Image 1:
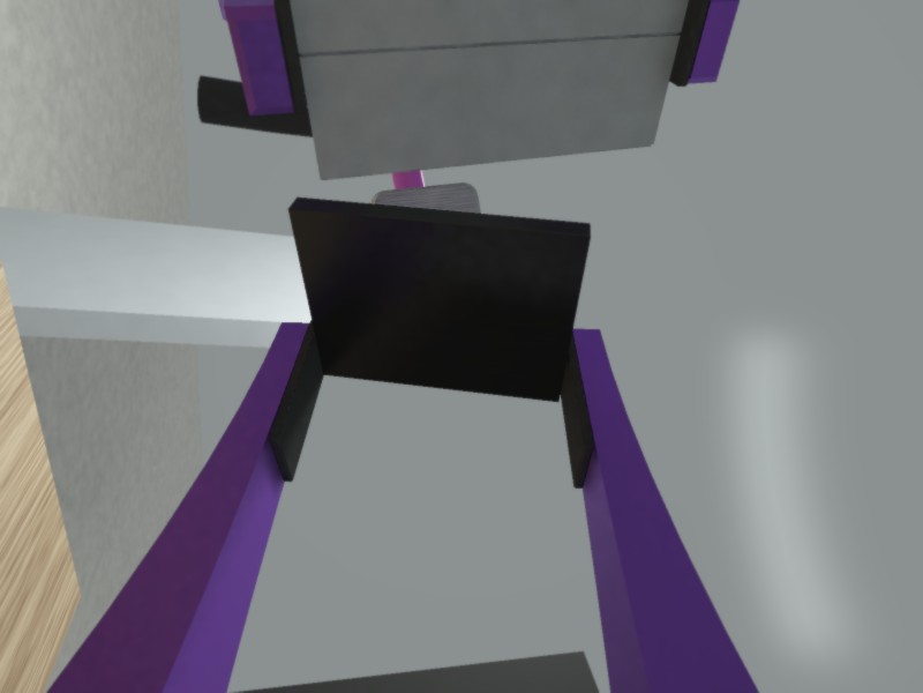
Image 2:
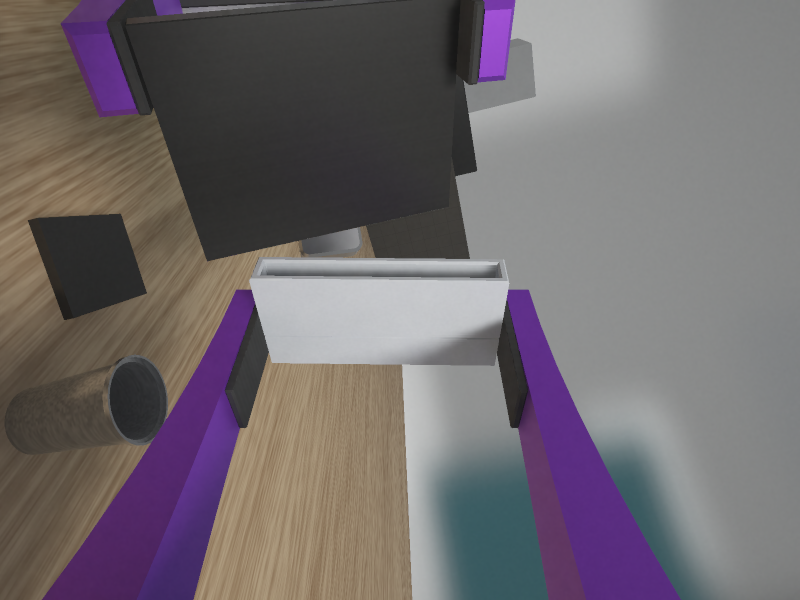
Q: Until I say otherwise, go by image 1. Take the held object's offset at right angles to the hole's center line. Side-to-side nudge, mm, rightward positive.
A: 9.9 mm

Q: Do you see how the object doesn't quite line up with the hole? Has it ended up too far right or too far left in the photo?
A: It's ended up too far left.

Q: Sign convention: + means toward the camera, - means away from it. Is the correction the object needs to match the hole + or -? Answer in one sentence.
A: The correction is -.

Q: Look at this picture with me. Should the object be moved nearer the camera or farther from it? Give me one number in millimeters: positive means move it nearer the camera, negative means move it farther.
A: -5.1 mm

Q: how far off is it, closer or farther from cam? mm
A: closer, 5.1 mm
